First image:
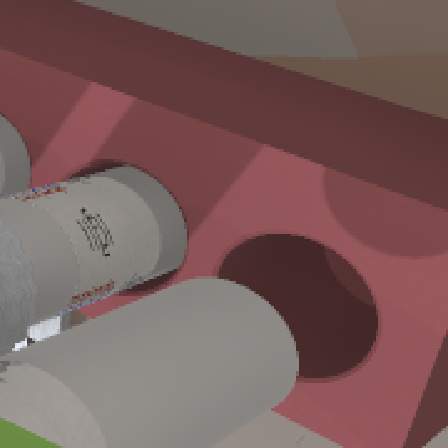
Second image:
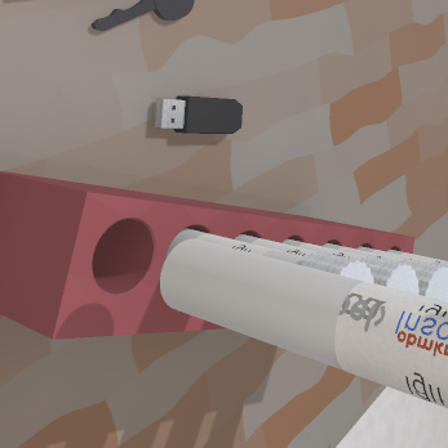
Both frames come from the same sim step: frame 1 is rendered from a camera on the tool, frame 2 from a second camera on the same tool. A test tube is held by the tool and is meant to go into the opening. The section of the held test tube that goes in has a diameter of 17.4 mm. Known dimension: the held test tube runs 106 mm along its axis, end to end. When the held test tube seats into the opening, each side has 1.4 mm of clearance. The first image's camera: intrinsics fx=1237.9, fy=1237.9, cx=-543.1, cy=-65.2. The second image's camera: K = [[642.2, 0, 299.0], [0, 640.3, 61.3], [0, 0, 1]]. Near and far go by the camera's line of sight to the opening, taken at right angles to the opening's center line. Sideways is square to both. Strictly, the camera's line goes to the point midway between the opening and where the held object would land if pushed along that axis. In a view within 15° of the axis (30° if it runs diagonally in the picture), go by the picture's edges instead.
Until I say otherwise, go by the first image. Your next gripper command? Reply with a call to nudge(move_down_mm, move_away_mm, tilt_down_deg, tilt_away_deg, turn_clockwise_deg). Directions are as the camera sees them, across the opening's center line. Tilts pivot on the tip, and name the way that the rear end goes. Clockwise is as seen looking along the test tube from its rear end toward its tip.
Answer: nudge(-0.3, -0.2, 0, 0, 0)
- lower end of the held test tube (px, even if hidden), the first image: (224, 343)
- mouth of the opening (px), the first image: (291, 305)
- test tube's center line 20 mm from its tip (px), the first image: (158, 377)
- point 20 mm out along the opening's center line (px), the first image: (236, 334)
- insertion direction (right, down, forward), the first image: [0.78, 0.00, 0.62]
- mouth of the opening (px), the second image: (125, 256)
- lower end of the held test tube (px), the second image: (184, 273)
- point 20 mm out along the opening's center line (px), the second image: (173, 271)
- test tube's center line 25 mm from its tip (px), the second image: (258, 295)
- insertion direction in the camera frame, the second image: [-0.78, 0.00, 0.62]
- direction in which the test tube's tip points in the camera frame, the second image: [-0.78, 0.00, 0.62]
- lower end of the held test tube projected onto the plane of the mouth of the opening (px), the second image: (125, 255)
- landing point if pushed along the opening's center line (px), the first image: (291, 308)
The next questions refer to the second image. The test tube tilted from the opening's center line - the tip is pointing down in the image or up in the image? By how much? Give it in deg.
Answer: 0.0°
